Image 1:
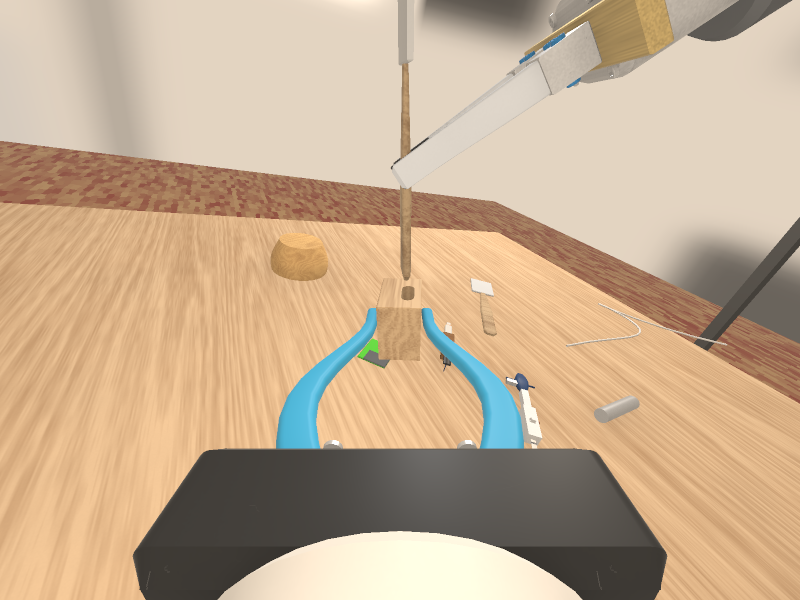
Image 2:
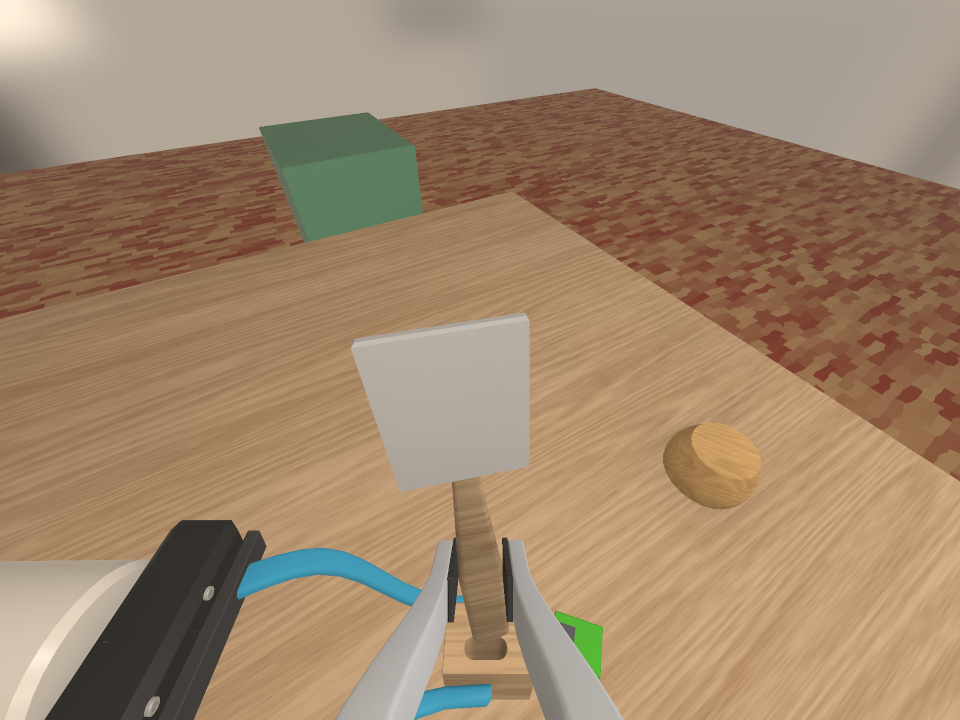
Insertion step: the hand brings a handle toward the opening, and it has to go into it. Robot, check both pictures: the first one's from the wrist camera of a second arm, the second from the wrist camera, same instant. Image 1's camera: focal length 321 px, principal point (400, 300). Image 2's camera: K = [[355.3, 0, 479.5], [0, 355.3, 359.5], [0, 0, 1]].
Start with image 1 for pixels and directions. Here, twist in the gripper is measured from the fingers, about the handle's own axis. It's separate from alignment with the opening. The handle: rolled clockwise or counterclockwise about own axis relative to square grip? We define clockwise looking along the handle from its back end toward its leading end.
Counterclockwise
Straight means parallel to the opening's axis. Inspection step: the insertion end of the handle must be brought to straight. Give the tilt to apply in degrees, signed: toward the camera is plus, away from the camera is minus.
4°
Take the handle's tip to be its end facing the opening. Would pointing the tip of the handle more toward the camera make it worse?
No
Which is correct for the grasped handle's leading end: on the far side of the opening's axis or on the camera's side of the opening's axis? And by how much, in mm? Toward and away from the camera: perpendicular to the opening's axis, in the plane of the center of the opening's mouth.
Far side, 2.3 mm
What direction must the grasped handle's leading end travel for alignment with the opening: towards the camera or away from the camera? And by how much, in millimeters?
Towards, 2.3 mm
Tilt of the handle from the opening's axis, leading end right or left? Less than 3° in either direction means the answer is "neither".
neither
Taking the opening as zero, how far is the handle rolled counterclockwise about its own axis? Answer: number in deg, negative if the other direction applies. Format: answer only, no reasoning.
10
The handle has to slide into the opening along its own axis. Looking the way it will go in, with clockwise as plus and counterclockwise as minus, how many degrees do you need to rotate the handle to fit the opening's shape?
+10°
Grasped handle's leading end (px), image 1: (405, 276)
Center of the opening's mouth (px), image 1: (407, 292)
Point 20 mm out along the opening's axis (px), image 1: (408, 261)
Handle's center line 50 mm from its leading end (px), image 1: (405, 187)
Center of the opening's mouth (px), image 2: (485, 648)
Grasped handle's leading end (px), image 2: (491, 635)
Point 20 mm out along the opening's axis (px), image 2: (485, 628)
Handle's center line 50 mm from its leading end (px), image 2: (481, 574)
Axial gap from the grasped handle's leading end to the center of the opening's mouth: 9.2 mm
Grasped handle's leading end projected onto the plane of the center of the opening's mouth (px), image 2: (491, 643)
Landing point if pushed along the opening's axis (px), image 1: (405, 291)
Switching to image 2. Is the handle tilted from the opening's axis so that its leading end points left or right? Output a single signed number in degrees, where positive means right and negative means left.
4
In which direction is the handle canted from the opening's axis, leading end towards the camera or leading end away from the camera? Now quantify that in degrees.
0°
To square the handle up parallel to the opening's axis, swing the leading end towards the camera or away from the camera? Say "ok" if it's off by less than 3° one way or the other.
ok
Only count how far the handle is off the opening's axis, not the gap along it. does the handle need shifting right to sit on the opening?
no
